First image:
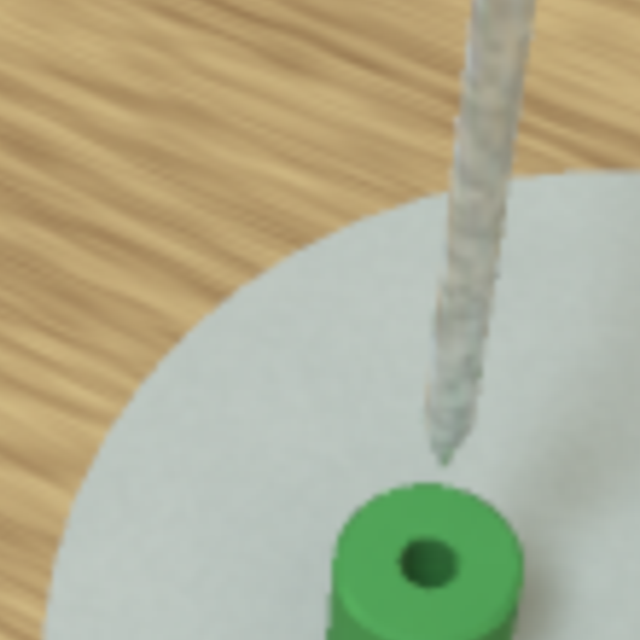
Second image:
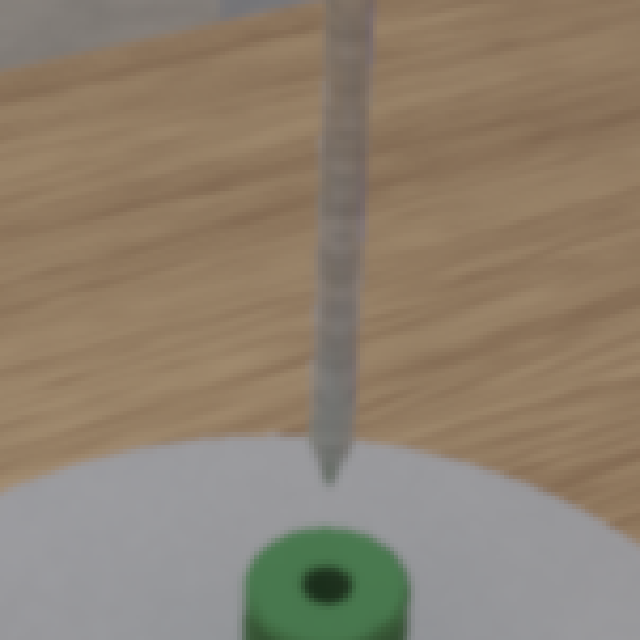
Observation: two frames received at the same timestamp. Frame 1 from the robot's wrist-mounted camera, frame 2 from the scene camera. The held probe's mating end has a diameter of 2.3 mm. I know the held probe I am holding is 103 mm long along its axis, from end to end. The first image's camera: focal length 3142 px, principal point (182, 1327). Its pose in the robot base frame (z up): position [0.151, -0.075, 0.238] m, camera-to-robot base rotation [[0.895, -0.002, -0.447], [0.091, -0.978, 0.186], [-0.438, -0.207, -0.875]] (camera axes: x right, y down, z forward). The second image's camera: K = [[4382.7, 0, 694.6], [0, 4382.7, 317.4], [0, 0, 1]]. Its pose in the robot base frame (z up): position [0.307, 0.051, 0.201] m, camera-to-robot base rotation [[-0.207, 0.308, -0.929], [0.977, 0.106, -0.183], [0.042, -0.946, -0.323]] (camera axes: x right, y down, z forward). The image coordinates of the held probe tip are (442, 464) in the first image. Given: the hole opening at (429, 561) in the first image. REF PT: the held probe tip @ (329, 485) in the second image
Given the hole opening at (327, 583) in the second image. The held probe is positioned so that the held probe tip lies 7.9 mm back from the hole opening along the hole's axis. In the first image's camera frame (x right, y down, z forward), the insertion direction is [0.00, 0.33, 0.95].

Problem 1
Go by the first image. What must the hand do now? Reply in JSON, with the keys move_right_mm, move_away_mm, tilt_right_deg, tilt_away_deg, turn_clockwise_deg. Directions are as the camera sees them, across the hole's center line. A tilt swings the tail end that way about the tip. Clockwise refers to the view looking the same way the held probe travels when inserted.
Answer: {"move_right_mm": 0.0, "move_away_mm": 0.1, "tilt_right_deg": 0, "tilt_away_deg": 0, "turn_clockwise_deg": 0}
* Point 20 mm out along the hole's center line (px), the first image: (465, 291)
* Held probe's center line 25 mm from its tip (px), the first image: (494, 73)
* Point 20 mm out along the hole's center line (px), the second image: (338, 326)
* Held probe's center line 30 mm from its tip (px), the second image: (347, 65)
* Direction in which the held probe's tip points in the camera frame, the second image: [-0.09, 0.70, 0.71]
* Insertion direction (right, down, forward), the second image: [-0.09, 0.70, 0.71]
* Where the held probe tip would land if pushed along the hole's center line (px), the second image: (325, 583)
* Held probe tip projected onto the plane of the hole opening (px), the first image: (429, 562)
